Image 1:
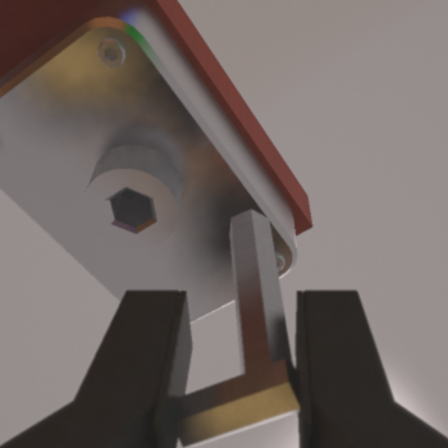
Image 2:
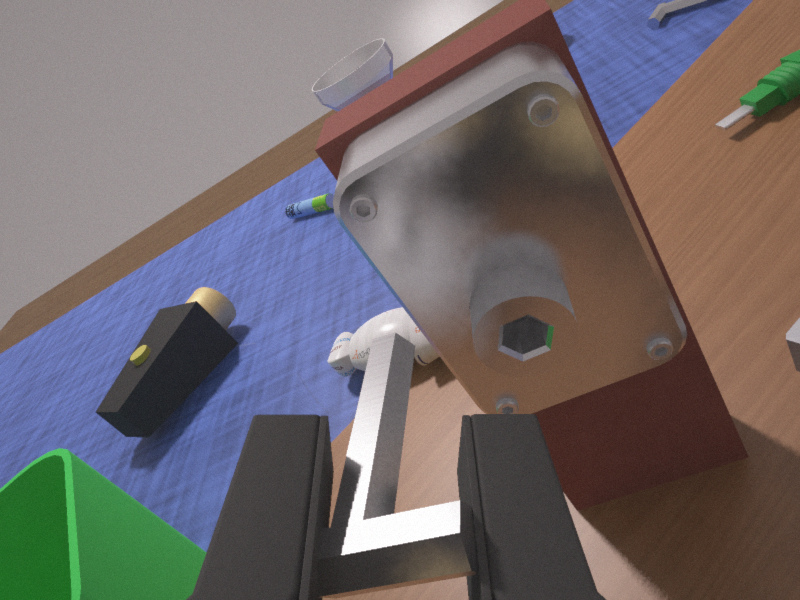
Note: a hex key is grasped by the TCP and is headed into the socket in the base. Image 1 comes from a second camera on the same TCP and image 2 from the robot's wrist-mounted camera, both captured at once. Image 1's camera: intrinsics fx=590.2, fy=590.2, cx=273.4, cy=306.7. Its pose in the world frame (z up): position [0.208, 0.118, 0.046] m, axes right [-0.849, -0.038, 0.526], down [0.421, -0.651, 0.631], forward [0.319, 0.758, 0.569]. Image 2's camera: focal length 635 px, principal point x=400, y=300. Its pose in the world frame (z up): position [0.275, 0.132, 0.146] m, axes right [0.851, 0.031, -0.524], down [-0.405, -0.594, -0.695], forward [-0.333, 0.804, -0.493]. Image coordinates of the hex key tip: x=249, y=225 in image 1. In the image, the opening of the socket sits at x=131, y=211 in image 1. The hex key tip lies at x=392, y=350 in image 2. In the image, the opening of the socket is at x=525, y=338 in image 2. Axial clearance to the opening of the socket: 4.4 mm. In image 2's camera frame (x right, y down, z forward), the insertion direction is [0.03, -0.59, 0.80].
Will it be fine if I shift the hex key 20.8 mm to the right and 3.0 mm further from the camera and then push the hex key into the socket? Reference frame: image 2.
No. Swing the hex key's back end 3° to the right and 4° further from the camera, pivoting on its tip. Turn it 8° anticlockwise, as seen from its back end. Then make that move, and guide it straight in.
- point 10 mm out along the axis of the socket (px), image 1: x=122, y=243
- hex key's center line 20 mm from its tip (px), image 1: x=258, y=305
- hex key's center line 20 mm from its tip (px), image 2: x=376, y=444
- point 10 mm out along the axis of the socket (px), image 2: x=534, y=382
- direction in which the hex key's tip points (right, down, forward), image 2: [0.10, -0.53, 0.84]
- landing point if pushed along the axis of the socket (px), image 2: x=394, y=332
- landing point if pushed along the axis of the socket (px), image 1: x=248, y=212
